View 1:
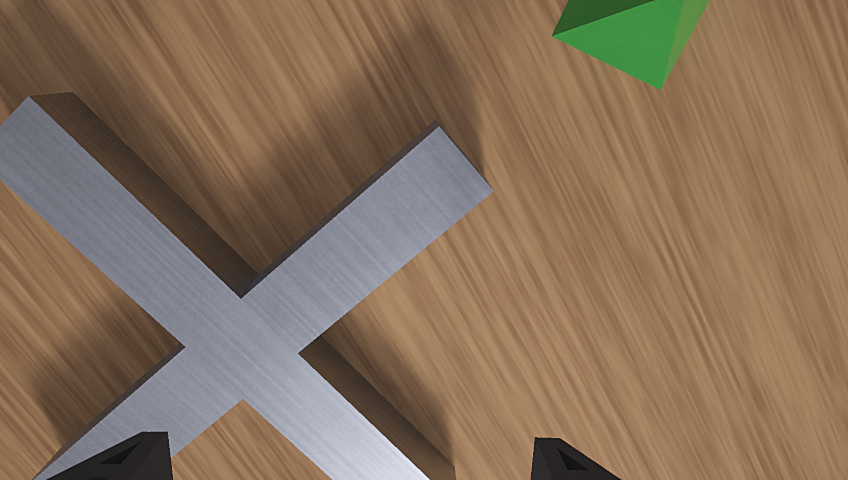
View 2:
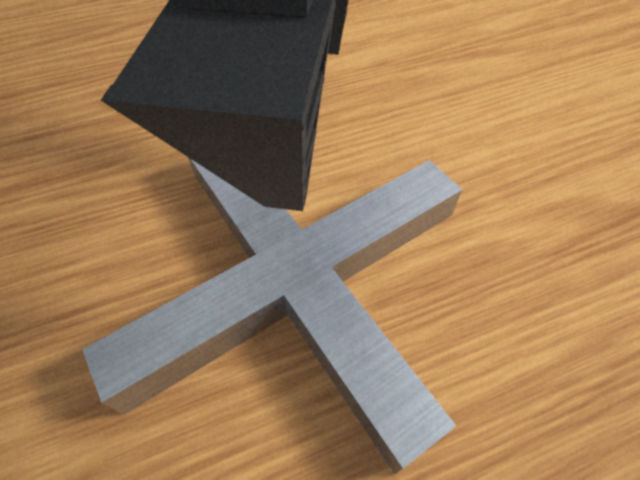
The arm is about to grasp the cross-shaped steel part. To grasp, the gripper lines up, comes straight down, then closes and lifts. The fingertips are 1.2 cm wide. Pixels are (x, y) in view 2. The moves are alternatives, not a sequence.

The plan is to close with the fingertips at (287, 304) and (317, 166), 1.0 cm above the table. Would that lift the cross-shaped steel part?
No.

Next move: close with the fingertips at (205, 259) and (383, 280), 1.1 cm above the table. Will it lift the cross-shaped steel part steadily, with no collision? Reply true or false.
true

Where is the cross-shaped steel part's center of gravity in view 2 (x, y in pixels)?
(294, 272)

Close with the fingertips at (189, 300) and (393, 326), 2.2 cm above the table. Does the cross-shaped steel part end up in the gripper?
No.

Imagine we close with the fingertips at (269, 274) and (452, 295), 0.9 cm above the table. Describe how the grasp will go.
A finger hits the cross-shaped steel part on the way in.

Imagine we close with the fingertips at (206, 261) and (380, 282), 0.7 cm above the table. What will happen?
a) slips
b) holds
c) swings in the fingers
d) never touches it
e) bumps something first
b

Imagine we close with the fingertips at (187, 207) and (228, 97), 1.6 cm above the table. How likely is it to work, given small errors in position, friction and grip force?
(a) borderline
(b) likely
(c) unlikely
c

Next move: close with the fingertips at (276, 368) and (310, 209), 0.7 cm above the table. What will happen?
It's held firmly, and lifts cleanly.

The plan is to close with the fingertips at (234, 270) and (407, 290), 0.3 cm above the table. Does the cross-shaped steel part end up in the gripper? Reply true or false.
true

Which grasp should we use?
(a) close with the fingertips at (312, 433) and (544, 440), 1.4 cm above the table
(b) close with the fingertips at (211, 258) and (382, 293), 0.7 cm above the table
(b)
